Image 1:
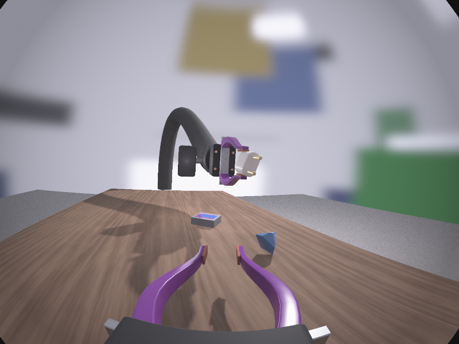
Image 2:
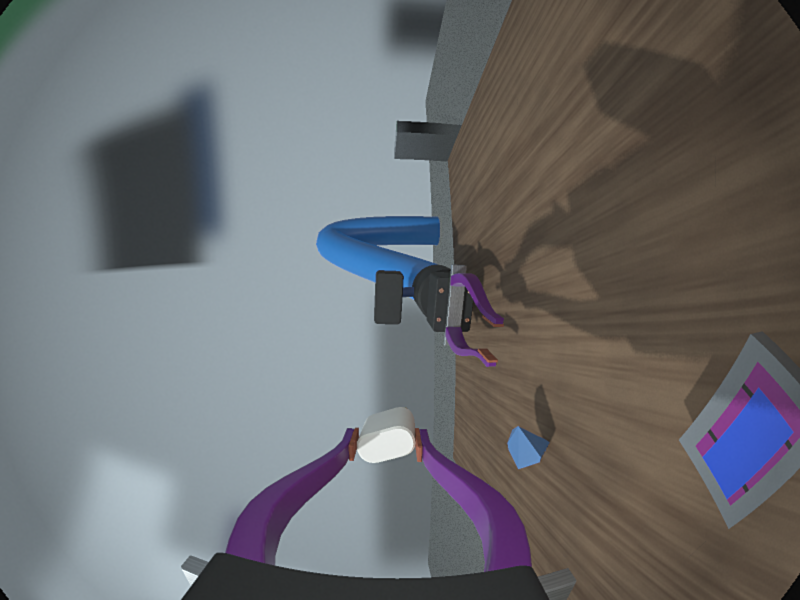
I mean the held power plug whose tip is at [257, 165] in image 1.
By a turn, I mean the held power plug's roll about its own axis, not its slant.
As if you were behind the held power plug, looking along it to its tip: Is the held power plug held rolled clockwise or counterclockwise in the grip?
Counterclockwise

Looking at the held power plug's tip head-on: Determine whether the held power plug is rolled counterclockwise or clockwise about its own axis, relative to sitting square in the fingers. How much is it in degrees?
Clockwise, 19 degrees

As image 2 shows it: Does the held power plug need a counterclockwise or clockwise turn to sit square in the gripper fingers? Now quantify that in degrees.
Clockwise, 19 degrees

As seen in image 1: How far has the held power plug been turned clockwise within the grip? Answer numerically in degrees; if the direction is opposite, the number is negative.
19

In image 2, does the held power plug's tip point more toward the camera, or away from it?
Away
